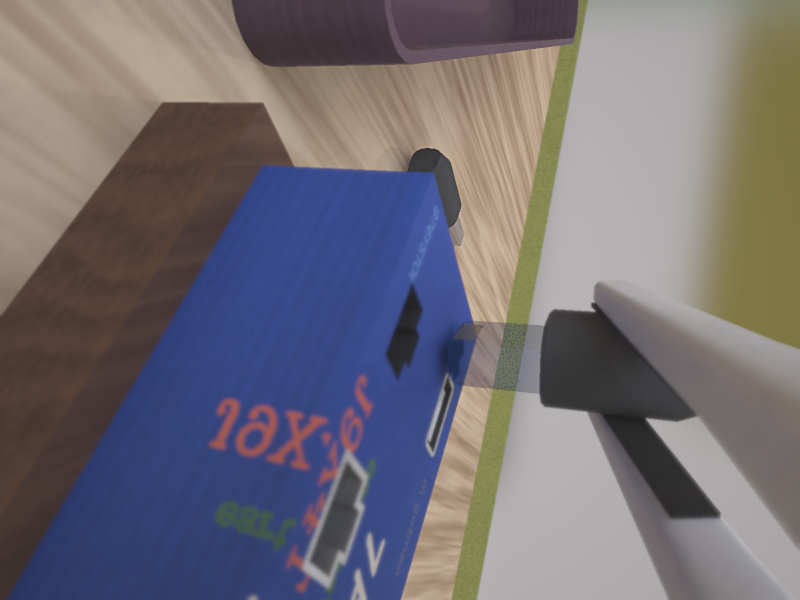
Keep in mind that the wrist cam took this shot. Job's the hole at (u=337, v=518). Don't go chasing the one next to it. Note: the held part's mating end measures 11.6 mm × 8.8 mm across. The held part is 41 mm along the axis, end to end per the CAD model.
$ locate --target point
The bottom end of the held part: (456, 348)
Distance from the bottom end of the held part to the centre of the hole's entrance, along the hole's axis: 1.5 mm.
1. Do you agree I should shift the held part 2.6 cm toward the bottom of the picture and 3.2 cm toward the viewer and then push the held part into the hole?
Not yet. Tilt the held part's back end 4° toward the bottom of the picture, pivoting on its tip. Roll it 38° anticlockwise, as seen from its back end. Then make that move, and slide it straight in.
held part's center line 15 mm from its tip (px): (546, 356)
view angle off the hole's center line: 67°
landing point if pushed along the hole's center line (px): (447, 347)
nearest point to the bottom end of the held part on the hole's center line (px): (349, 521)
